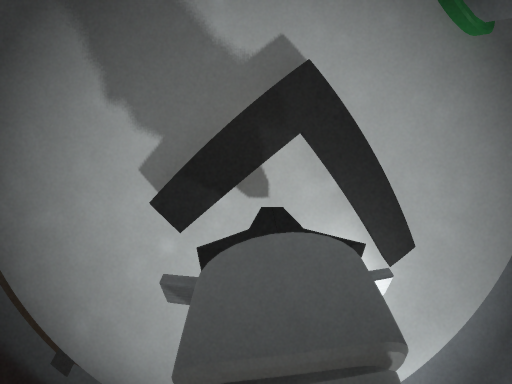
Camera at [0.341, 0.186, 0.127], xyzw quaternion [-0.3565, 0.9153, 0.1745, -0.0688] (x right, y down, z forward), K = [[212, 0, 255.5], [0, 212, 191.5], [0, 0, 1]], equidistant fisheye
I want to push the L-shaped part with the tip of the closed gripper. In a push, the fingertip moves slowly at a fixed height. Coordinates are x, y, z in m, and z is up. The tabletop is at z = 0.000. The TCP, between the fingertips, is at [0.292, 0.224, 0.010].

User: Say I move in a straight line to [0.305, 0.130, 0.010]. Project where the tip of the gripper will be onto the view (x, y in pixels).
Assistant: [364, 91]

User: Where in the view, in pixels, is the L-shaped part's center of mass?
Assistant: [314, 176]

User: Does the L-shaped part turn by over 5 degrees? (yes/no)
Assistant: yes

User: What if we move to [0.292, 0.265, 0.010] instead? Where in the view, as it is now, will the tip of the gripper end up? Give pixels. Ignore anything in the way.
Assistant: [230, 251]

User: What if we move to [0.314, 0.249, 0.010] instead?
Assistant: [219, 219]
